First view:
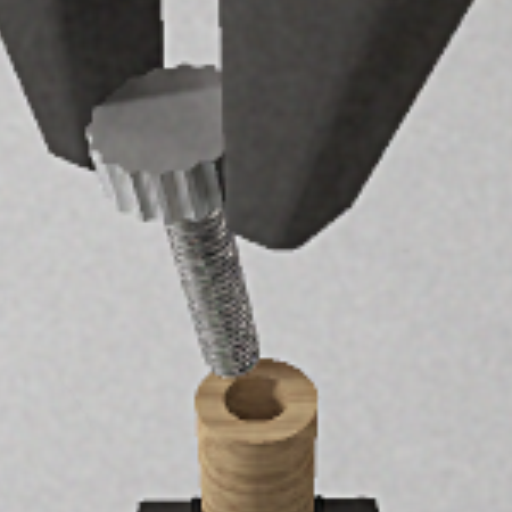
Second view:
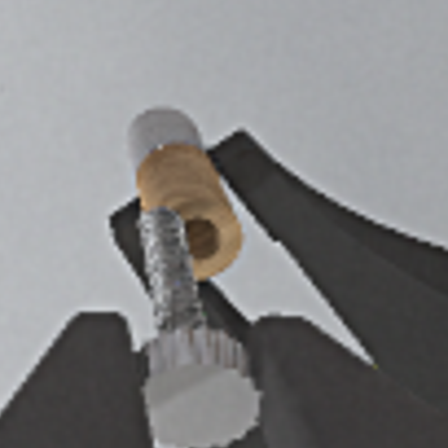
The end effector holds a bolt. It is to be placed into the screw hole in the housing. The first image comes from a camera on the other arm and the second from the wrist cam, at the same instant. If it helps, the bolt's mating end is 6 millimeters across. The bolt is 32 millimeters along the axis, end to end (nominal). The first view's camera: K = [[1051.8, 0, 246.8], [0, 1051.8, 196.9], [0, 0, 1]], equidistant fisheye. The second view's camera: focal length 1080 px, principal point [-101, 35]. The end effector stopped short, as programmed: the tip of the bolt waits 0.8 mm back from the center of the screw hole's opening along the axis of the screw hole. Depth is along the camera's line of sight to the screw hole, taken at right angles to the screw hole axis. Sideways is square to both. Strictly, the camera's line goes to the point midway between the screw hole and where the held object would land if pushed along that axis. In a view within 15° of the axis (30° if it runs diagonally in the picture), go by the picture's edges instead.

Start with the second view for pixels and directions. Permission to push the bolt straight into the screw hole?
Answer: No. Tilt the bolt's rear end 4° right and 12° closer to the camera, pivoting on its tip. Move the bolt 4 mm right and 4 mm farther from the camera. Then slide it straight in.
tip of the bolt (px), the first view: [232, 356]
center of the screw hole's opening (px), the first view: [256, 398]
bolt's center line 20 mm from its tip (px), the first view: [197, 220]
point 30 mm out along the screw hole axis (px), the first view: [253, 136]
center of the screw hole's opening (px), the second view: [197, 239]
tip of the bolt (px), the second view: [160, 222]
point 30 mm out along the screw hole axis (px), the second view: [243, 365]
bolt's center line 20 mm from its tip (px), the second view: [181, 328]
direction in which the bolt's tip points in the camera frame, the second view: [0.08, -0.50, 0.86]
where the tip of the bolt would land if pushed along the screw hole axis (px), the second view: [159, 220]
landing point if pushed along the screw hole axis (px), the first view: [233, 361]
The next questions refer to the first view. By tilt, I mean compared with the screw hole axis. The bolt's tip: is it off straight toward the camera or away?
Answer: Away, by 10°.
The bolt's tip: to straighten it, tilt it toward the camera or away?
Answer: Toward, by 10°.
